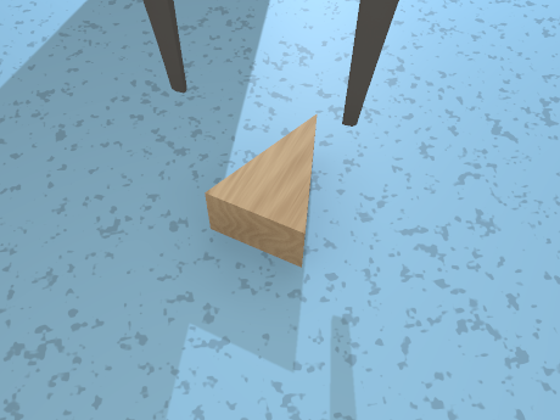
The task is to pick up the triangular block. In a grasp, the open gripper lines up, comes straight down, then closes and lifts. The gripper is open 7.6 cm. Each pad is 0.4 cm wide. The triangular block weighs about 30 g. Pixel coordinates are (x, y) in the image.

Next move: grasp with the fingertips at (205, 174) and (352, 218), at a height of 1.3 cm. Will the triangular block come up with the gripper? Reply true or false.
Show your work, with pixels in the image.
Way in: clear.
The fingers overlap it by 1.5 cm from their tips.
Width at the pads: 3.3 cm
Once gripped, the pads press on it about 20° from head-on.
Weight: about 30 g
Center of mass: (276, 196), 0.1 cm horizontally from the middle of where it's gripped
The pads can hold that.
Answer: true
